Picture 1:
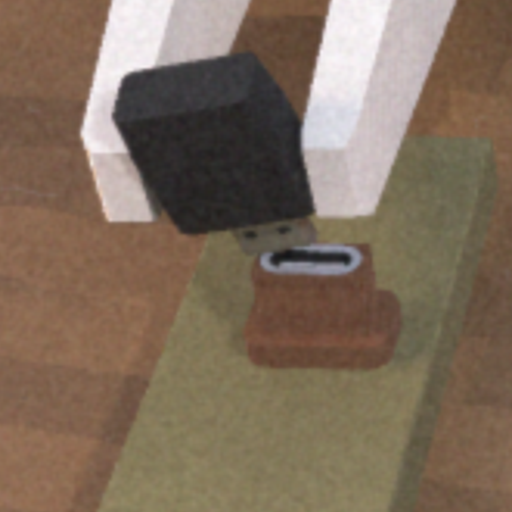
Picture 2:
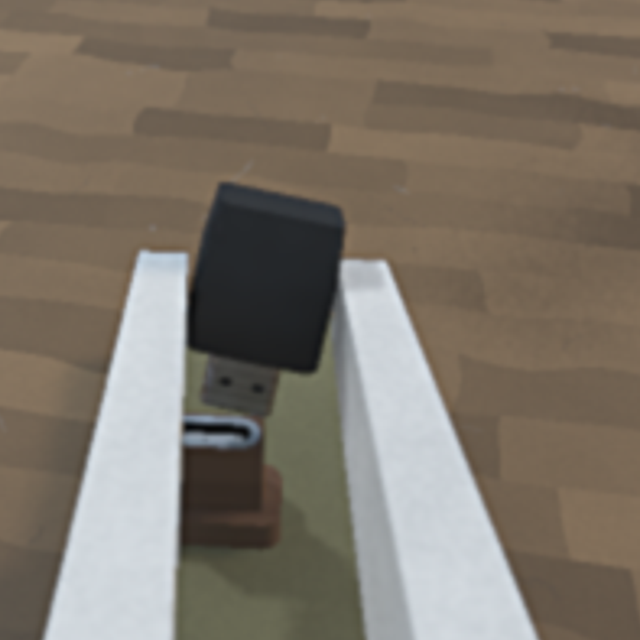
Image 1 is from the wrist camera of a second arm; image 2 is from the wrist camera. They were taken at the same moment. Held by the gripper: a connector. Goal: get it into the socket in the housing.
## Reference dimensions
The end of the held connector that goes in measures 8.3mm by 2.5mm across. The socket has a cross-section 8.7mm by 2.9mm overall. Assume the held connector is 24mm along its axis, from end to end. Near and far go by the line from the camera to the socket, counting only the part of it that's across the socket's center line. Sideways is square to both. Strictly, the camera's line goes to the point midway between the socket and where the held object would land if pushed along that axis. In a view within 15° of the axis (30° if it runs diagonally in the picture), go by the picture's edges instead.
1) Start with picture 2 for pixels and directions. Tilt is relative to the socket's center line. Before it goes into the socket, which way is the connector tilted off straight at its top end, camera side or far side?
Far side
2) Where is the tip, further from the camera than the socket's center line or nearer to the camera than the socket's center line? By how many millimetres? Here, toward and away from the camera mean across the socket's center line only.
0.7 mm further
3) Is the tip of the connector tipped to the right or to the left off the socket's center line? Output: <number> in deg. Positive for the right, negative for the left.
-12
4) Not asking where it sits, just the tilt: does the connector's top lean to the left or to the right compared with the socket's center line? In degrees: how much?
12° right
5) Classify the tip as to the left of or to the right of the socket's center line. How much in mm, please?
2.5 mm right
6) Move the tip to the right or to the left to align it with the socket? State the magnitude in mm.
2.5 mm left
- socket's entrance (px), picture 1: (310, 259)
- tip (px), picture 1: (281, 243)
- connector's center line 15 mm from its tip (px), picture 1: (222, 148)
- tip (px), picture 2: (234, 407)
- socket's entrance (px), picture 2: (212, 431)
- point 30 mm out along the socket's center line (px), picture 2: (211, 190)
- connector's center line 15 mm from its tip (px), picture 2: (263, 281)
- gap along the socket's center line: 2.7 mm
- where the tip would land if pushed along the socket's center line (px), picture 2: (234, 427)
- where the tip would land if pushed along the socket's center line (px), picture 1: (285, 263)
